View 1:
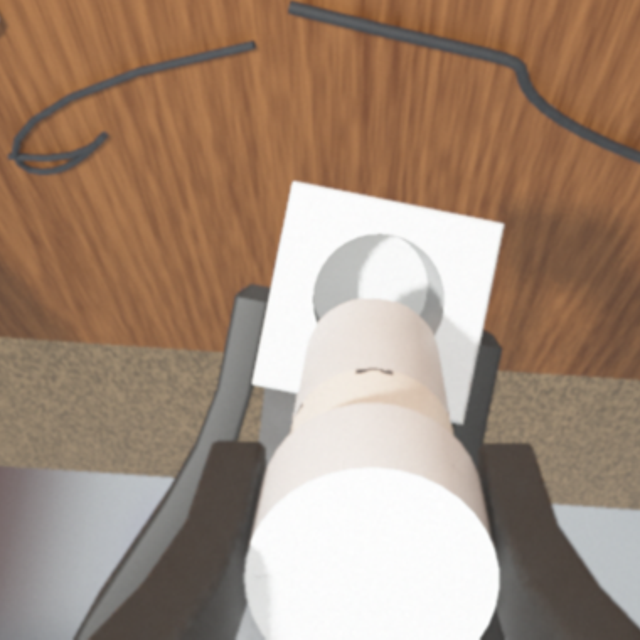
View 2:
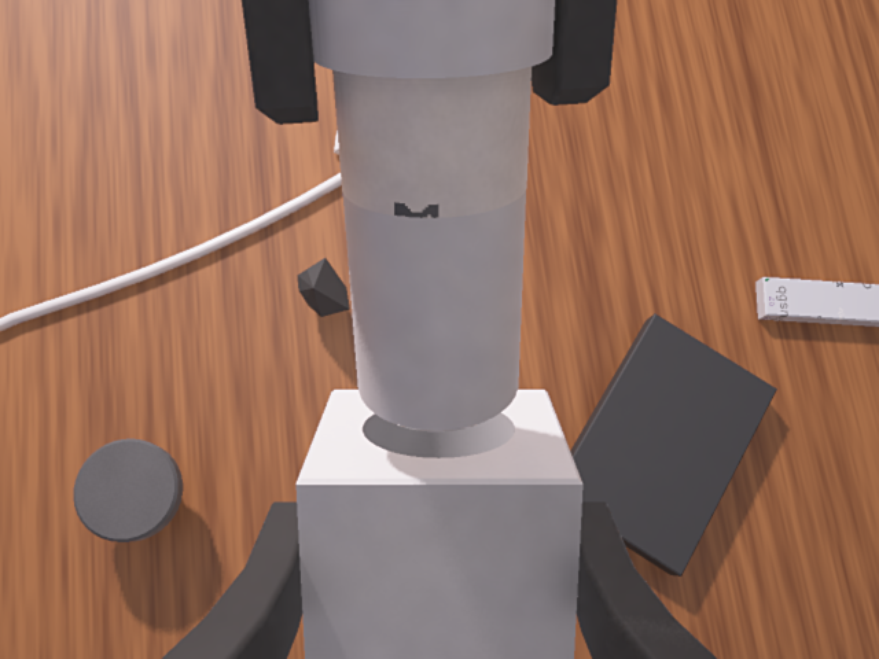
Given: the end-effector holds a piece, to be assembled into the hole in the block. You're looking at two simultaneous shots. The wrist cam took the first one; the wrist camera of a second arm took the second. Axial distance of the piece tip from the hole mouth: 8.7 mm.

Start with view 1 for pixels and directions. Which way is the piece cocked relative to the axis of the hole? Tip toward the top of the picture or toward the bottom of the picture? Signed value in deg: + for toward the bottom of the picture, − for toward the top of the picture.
-14
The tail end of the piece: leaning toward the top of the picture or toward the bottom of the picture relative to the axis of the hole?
down
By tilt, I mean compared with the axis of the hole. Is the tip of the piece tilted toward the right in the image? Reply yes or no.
yes
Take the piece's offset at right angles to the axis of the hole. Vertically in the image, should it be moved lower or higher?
Higher
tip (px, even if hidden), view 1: (372, 359)
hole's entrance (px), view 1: (378, 299)
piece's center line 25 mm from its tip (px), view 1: (371, 434)
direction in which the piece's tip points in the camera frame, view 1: [0.02, -0.27, 0.96]
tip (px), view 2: (438, 388)
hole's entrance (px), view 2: (438, 426)
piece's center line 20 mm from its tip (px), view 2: (435, 246)
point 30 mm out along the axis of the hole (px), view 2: (438, 215)
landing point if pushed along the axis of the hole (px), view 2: (438, 450)
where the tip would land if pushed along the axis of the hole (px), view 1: (368, 350)
